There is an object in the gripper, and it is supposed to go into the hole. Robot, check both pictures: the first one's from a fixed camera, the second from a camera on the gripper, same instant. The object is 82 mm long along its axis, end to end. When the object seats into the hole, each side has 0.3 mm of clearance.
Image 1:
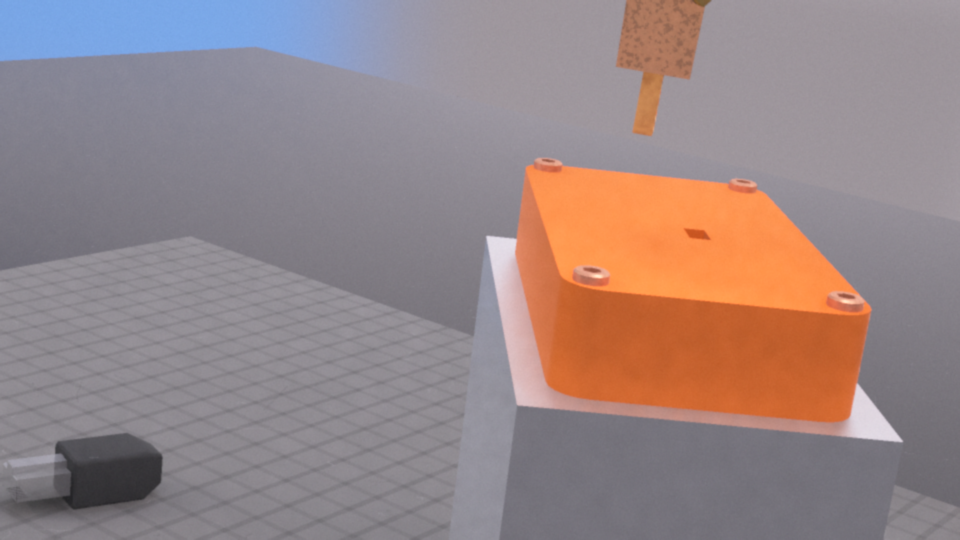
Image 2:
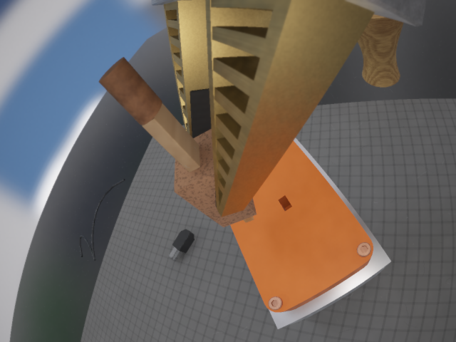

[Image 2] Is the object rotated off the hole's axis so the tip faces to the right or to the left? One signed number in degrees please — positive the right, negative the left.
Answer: -1.0
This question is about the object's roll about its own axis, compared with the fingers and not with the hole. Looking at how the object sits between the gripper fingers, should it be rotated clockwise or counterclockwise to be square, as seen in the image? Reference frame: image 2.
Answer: Counterclockwise
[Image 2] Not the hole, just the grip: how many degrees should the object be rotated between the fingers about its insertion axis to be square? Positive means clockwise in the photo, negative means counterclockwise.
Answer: -17.2°
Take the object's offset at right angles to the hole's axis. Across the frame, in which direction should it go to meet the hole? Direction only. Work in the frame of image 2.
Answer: right
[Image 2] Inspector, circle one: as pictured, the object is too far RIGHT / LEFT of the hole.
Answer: Left
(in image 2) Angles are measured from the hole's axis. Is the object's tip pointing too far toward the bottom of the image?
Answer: Yes
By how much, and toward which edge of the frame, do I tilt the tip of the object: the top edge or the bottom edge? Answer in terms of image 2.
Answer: 4.8° toward the top edge
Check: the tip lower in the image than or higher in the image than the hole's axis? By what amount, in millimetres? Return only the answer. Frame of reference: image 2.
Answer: Lower, 11.7 mm
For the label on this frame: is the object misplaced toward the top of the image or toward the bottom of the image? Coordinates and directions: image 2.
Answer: Bottom
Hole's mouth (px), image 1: x=697, y=234
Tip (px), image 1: x=642, y=133
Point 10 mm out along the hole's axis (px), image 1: x=704, y=188
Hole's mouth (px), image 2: x=285, y=203
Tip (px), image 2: x=248, y=214
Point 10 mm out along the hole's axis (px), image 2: x=279, y=195
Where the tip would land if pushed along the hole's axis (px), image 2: x=265, y=227
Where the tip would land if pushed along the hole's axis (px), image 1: x=627, y=233
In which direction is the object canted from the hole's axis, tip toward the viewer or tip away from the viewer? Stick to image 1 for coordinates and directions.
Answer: Toward
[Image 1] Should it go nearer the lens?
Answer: No
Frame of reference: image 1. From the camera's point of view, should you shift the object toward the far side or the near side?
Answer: The far side
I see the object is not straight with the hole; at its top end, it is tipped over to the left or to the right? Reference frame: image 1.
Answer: It is tipped to the right.
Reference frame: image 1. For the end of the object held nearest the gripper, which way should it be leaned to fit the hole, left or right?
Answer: left
